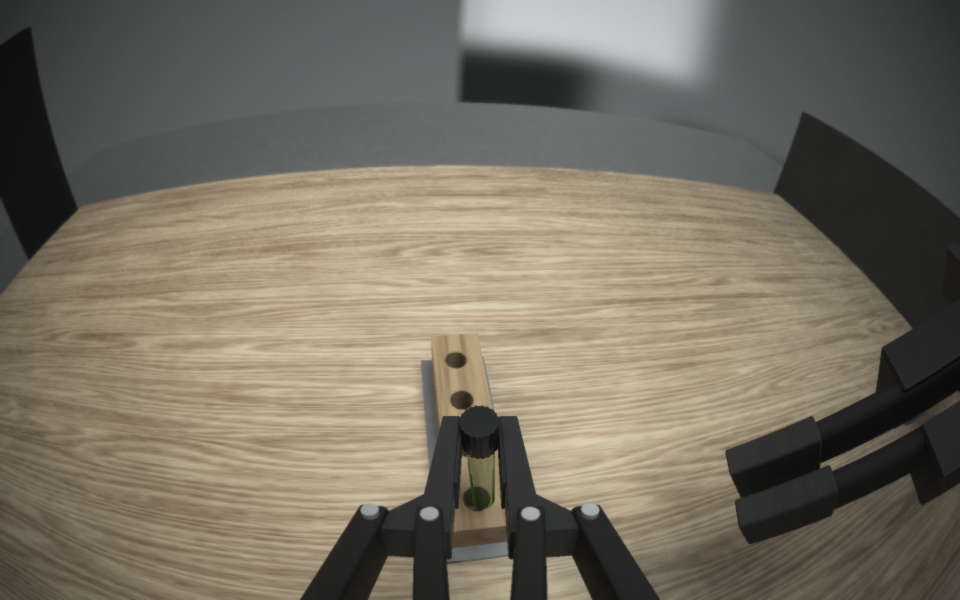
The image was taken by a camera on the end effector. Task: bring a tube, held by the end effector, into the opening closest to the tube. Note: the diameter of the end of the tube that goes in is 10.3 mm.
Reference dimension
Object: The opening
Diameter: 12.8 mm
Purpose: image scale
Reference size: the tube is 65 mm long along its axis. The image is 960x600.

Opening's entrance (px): [477, 498]
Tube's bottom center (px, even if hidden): [483, 499]
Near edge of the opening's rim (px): [474, 510]
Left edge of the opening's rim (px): [463, 495]
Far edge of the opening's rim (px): [479, 486]
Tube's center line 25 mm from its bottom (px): [482, 475]
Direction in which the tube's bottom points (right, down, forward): [0.03, 0.78, 0.62]
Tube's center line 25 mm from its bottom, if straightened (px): [488, 477]
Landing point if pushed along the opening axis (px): [481, 506]
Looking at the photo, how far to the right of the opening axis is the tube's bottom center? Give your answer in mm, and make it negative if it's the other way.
3.0
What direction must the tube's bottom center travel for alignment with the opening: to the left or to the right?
Left
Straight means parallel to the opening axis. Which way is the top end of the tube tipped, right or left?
It's tipped left.
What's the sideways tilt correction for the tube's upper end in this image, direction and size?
Right, 6°
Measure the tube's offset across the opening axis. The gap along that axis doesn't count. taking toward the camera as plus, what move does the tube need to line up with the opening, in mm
-3.8 mm
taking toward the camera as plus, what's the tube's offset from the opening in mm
+3.8 mm
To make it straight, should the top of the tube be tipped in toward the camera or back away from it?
It should be tipped 2 degrees in toward the camera.
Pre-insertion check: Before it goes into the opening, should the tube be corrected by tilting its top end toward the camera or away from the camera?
Its top end should be tilted 2° toward the camera.
